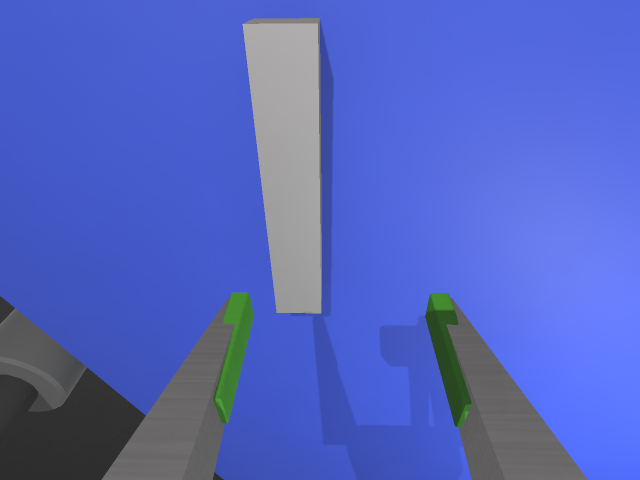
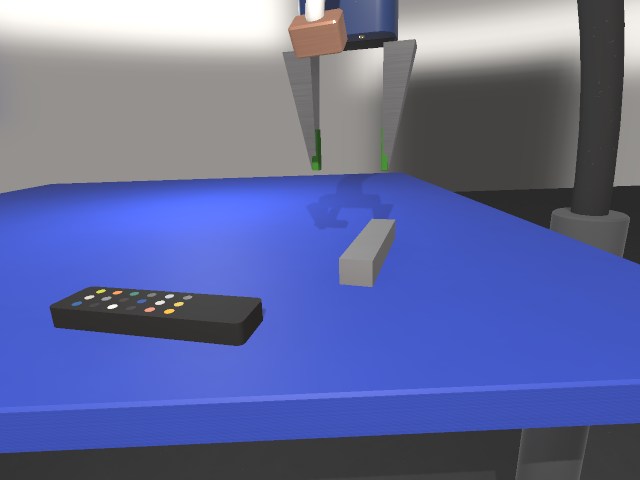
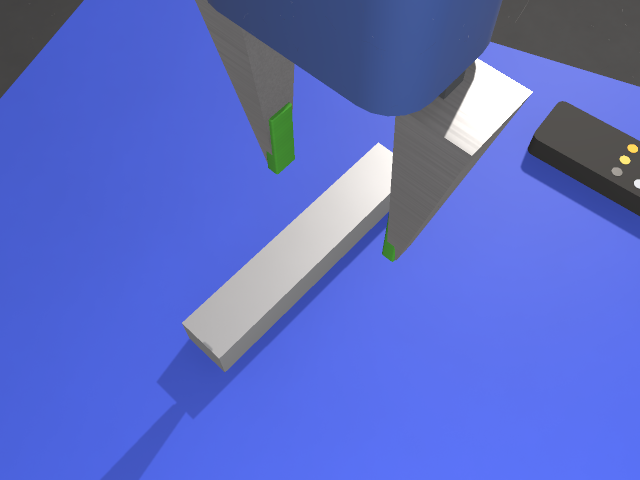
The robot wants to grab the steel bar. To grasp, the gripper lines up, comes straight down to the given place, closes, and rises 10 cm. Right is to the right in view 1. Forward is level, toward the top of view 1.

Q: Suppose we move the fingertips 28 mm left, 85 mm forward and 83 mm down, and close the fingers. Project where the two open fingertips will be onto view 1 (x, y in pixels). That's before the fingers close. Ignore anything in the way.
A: (202, 35) and (356, 30)

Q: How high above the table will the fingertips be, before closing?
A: 15 mm

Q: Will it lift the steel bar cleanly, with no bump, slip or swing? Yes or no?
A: No
